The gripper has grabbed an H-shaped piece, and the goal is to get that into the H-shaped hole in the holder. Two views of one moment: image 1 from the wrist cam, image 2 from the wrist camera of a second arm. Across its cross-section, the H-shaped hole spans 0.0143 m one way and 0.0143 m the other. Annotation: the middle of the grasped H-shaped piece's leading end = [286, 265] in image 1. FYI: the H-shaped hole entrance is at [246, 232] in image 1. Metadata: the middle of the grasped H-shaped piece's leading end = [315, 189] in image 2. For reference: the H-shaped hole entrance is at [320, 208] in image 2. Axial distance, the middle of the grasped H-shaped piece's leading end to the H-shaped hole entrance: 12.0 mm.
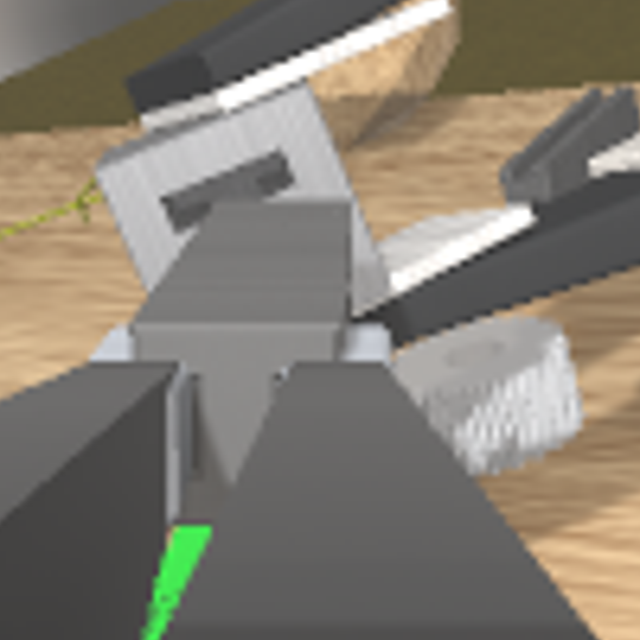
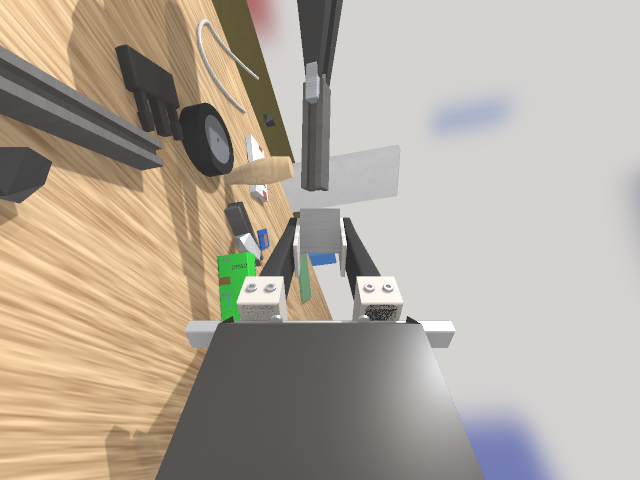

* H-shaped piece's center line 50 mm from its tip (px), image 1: [254, 369]
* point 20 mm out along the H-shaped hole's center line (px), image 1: [252, 257]
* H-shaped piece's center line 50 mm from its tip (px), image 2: [316, 113]
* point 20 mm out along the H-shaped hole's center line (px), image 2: [320, 177]
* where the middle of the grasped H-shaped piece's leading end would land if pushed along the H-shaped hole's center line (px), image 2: [315, 208]
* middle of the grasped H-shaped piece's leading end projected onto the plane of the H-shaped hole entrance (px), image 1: [280, 250]
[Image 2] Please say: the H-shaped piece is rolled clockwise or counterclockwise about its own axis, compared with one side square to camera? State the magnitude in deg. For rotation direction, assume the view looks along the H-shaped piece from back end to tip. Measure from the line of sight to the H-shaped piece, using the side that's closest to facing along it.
clockwise, 23°
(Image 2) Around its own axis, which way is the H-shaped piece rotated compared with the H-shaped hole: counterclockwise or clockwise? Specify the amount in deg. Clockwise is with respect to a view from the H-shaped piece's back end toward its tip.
clockwise, 22°
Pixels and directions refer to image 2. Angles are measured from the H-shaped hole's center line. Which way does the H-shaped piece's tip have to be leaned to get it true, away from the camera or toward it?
Away
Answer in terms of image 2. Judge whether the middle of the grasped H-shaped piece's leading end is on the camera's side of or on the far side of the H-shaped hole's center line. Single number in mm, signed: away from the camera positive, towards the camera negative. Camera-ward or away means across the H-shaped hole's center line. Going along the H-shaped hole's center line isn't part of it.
-3
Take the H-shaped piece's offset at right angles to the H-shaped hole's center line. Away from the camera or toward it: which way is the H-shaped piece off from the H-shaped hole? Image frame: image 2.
toward
